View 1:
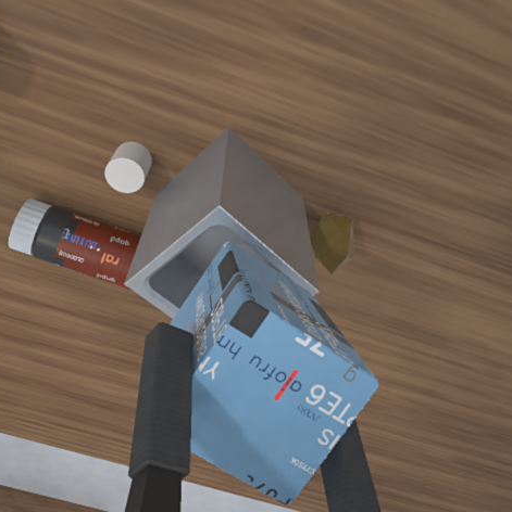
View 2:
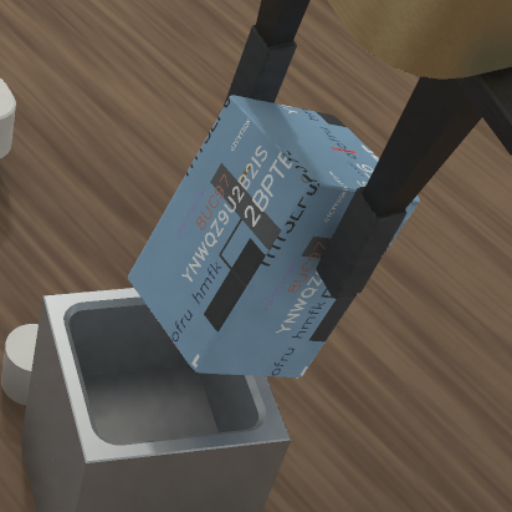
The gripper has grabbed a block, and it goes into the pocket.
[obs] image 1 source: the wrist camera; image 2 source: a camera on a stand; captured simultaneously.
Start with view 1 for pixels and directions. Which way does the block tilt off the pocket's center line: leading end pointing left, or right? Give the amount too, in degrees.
6 deg left

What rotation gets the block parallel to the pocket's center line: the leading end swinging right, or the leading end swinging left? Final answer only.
Right

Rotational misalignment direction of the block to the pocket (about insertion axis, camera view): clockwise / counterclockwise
counterclockwise

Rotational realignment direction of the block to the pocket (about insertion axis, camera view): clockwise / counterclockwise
clockwise

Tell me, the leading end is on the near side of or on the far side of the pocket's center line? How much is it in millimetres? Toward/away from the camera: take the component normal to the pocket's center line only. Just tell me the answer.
6.5 mm to the near side

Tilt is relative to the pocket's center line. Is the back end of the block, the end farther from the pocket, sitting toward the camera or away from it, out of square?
Toward the camera
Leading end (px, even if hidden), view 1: (241, 310)
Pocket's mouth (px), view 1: (220, 288)
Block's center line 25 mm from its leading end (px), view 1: (250, 341)
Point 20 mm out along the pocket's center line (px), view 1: (216, 325)
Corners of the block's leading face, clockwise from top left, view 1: (227, 240), (313, 295), (255, 377), (169, 325)
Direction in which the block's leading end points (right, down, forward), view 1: [-0.05, -0.14, 0.99]
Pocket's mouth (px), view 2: (162, 364)
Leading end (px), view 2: (213, 326)
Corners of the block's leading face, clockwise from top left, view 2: (126, 276), (229, 286), (302, 378), (194, 372)
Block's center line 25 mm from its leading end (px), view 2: (258, 254)
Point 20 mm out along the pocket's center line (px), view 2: (174, 319)
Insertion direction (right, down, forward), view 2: [-0.07, 0.70, 0.71]
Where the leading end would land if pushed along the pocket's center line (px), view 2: (201, 366)
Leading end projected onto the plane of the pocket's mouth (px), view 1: (242, 277)

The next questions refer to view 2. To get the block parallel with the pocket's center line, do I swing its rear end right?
No

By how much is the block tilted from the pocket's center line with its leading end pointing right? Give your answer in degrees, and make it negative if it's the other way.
-13
